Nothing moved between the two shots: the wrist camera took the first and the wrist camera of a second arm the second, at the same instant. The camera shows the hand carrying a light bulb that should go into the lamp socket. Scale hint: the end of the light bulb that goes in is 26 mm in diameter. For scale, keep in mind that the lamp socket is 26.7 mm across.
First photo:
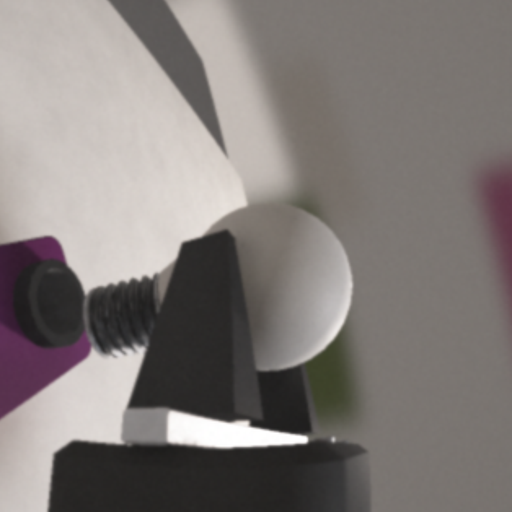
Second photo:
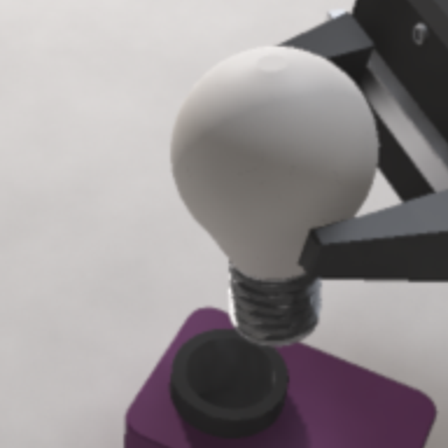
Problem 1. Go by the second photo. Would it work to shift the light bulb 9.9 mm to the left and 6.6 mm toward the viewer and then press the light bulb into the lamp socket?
No. Swing the light bulb's tail end 8° to the right and 4° toward the viewer, pivoting on its leading end. Then make that move, and push it straight in.
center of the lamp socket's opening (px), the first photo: (60, 302)
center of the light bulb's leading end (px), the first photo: (100, 323)
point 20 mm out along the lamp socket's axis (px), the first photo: (102, 293)
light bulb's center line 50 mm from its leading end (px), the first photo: (245, 292)
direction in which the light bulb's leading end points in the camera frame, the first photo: [-0.95, 0.25, 0.19]
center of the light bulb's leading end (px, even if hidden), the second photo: (275, 316)
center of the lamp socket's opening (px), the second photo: (230, 372)
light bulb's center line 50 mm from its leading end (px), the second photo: (273, 175)
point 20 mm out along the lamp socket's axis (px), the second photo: (237, 328)
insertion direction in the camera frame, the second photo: [-0.06, 0.68, 0.73]
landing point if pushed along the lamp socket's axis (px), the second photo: (266, 361)
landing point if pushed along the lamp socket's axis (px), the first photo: (56, 330)
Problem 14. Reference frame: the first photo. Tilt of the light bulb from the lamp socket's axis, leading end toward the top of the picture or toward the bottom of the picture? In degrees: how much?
0°
